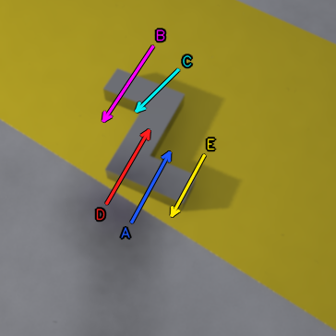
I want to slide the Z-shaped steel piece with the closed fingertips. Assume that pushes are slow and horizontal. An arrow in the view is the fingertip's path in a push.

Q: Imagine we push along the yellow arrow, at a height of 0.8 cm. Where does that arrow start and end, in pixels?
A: From (204, 155) to (172, 215)

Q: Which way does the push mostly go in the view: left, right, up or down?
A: down

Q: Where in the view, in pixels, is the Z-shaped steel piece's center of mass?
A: (147, 134)

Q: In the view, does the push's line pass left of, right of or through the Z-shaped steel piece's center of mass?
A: Right of it

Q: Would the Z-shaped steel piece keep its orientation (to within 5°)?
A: No
